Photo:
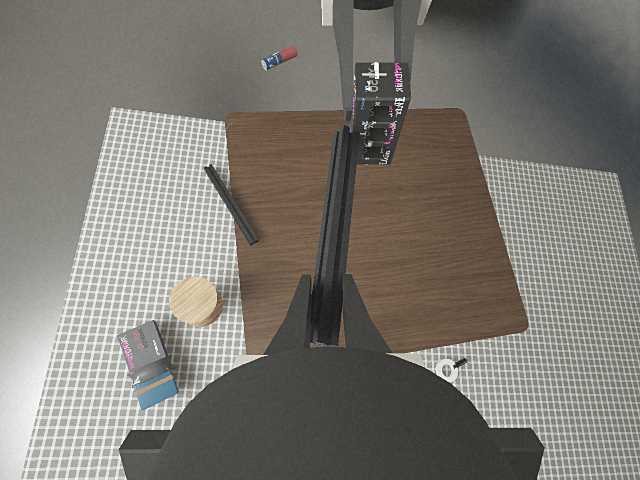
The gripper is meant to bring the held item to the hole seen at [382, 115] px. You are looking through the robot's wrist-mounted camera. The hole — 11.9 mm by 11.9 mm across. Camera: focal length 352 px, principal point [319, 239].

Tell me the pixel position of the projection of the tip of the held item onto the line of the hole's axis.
[382, 119]
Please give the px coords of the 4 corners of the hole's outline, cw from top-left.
[371, 106], [396, 106], [392, 123], [369, 123]
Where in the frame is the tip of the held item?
[346, 133]
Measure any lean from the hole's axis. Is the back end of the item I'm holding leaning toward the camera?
Yes.
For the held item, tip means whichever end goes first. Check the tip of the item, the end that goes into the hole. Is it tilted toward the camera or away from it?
Away from it
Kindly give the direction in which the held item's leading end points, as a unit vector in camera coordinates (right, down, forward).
[0.12, -0.92, 0.37]
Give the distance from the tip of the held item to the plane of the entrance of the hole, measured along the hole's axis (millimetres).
2.6 mm
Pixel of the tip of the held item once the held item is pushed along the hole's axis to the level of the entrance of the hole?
[346, 129]
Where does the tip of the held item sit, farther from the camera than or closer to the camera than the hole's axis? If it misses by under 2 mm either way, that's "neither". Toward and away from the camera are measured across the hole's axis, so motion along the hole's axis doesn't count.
farther
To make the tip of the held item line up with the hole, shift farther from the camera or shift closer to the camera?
closer
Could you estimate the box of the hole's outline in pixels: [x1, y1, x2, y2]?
[369, 106, 396, 123]
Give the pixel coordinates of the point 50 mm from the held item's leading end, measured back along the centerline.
[336, 219]
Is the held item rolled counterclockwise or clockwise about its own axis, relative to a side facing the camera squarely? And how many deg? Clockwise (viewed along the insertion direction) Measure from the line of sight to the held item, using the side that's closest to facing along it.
clockwise, 30°
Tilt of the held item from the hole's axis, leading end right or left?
right
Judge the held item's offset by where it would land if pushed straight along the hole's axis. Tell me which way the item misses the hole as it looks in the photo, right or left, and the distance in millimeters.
Left, 18.4 millimeters
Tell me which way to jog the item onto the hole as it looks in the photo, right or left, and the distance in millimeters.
Right, 18.4 millimeters
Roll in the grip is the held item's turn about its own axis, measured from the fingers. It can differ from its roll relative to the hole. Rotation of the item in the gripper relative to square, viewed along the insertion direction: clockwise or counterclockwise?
Clockwise
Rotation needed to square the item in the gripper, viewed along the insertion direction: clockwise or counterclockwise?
Counterclockwise
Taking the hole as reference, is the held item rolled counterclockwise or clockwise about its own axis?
clockwise
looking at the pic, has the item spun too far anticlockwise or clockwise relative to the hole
clockwise
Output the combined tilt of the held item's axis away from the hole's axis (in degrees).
6°
